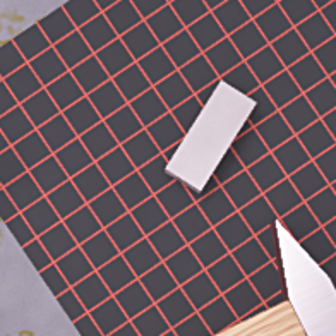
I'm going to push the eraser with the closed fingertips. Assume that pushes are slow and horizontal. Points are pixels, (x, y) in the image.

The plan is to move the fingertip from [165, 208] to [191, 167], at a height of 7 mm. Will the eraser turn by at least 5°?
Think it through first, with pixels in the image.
In the image, it goes mostly up.
The center of mass is at [210, 137].
The push's line passes through the center of mass.
Pushing up, through the center of mass, slides it with almost no turn.
Answer: No
